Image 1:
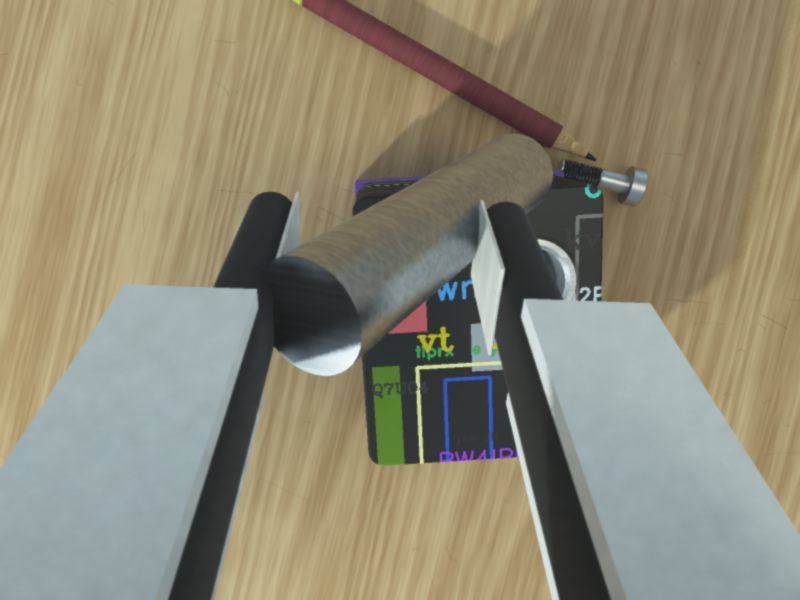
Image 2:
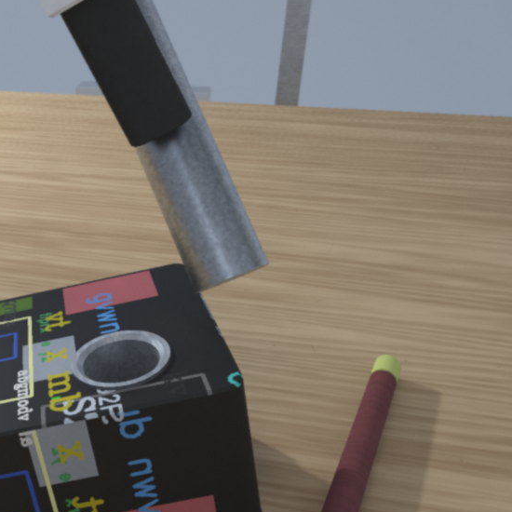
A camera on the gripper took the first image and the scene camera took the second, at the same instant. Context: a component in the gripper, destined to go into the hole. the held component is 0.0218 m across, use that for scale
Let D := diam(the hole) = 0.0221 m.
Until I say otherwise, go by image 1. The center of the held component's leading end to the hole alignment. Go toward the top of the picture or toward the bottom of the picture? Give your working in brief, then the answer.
Tip at (515, 172), hole at (531, 283)
Gap along the axis ≈ 13.0 mm
Pushed straight in, it lands at (506, 170)
Its miss has a component of 113.8 px toward the top of the picture
Scale that way ≈ 3.26 px/mm
Offset = 113.8 / 3.26 = 34.9 mm
Final answer: down
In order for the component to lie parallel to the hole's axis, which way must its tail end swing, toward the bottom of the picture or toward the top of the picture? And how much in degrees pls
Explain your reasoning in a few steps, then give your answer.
Tip at (515, 172)
50 mm back along its center line: (434, 228)
If it were straight, that would be at (563, 188)
The difference has a component of 44.4 px toward the bottom of the picture
At about 4.69 px/mm, that's 44.4 / 4.69 = 9.5 mm
Its tail end leans asin(9.5 / 50) = 11° that way, so its tip points toward the top of the picture
Final answer: 11 deg up
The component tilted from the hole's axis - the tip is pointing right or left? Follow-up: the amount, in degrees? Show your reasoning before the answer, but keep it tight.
Tip at (515, 172)
50 mm back along its center line: (434, 228)
If it were straight, that would be at (563, 188)
The difference has a component of 120.8 px left
At about 4.66 px/mm, that's 120.8 / 4.66 = 25.9 mm
Its tail end leans asin(25.9 / 50) = 31° that way, so its tip points right
Final answer: 31 deg right
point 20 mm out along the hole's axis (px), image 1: (547, 299)
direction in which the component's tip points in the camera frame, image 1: [0.49, -0.39, 0.78]
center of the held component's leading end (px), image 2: (232, 278)
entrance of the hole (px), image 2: (120, 357)
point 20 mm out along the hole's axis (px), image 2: (106, 295)
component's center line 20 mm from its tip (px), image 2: (204, 213)
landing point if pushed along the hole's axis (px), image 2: (237, 318)
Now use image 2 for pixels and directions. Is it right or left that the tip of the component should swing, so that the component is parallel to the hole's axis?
left
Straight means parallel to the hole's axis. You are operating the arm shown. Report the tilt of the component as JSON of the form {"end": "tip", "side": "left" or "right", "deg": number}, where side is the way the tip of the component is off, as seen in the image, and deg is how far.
{"end": "tip", "side": "right", "deg": 13}
